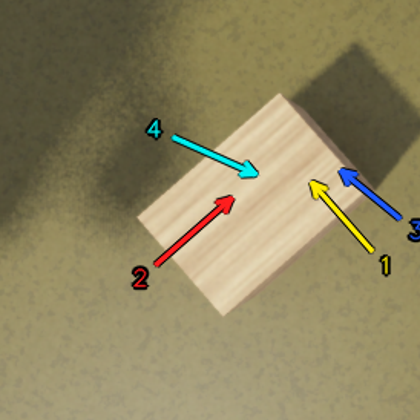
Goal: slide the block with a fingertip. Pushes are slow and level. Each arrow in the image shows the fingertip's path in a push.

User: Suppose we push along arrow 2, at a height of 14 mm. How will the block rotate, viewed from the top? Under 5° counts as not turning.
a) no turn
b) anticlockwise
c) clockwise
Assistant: c
